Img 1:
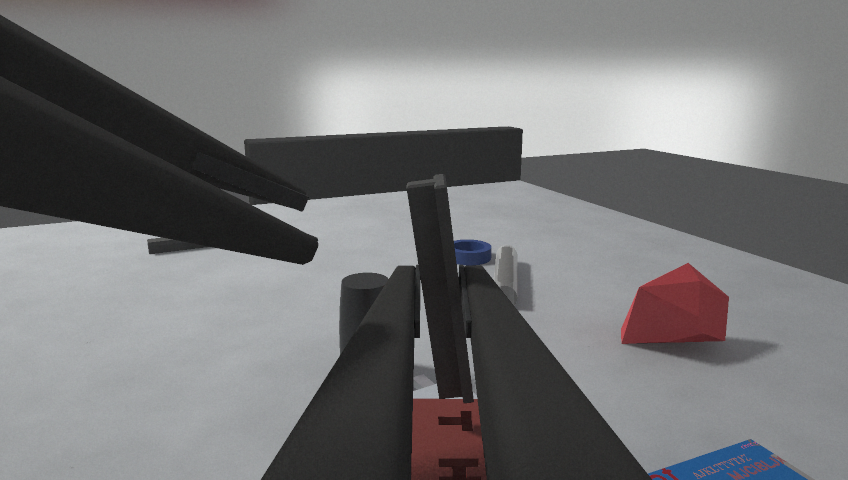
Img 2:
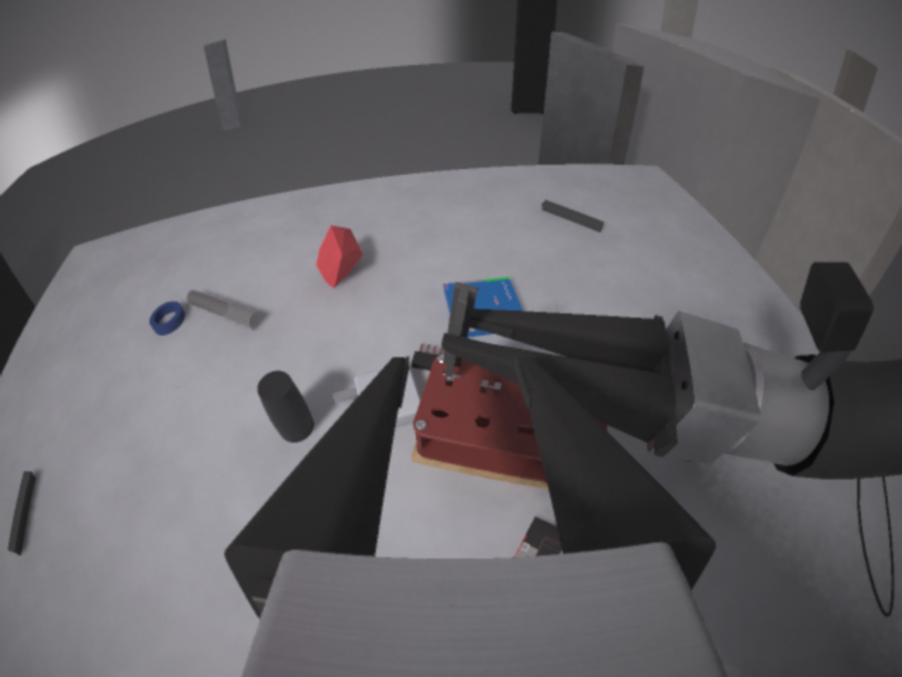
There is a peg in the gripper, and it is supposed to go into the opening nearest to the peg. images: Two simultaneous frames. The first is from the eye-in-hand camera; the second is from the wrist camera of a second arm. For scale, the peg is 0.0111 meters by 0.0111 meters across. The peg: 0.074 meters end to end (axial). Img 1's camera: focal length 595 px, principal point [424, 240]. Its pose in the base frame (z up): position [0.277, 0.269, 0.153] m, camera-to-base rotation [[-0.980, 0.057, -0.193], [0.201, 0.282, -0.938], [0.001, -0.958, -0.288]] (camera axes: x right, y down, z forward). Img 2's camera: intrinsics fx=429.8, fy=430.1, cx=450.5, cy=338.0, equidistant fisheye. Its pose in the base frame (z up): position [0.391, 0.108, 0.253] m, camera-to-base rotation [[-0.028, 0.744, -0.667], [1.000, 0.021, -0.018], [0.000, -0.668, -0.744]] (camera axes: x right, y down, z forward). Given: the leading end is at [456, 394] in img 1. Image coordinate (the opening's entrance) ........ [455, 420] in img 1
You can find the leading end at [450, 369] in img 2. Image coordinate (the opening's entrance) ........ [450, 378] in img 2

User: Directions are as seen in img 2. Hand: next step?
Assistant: Swing the peg's upper end 5° to the left and 9° away from the viewer, pivoting on its leading end. Then guide it straight in.
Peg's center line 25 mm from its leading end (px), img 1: [446, 329]
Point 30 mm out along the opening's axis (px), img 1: [457, 338]
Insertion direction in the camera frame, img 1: [0.00, 0.96, 0.29]
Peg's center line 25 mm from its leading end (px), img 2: [454, 347]
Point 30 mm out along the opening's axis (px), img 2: [450, 347]
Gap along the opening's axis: 9.9 mm
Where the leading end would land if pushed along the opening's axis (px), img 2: [450, 378]
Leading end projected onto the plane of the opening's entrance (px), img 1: [455, 421]
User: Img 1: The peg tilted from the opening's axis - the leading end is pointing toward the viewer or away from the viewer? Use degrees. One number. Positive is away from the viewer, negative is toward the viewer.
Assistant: +8
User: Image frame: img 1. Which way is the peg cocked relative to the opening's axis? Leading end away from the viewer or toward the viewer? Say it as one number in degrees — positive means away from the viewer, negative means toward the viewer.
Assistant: +8
